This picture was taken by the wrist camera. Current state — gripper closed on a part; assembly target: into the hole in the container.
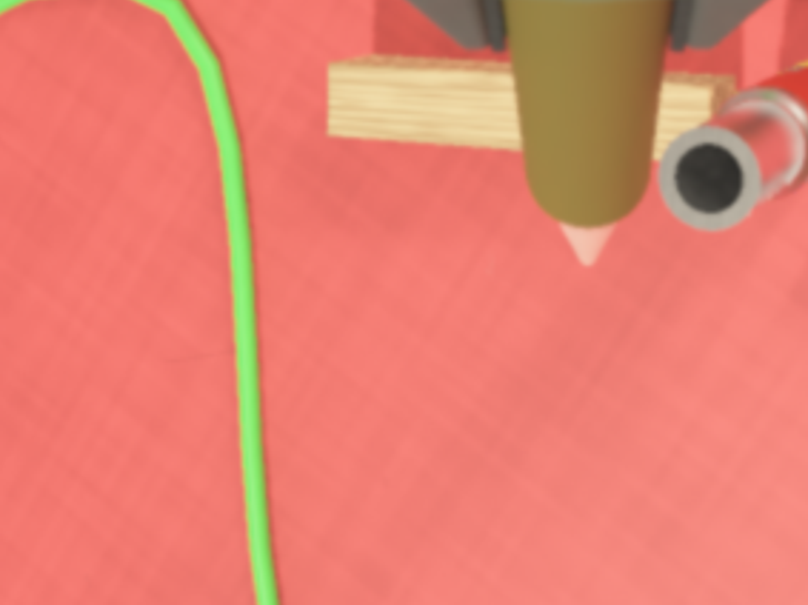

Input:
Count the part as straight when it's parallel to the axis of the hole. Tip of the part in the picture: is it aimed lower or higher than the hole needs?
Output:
lower
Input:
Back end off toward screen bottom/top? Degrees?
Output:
Toward screen top, 25°
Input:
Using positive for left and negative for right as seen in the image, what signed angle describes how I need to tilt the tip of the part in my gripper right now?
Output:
-16°
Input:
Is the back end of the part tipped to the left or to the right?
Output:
right
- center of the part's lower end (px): (588, 256)
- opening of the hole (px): (708, 178)
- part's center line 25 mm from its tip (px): (588, 200)
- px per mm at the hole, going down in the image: 6.4
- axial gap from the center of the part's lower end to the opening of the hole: 61 mm
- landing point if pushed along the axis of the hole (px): (708, 179)
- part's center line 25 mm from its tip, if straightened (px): (514, 303)
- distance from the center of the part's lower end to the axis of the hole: 0 mm
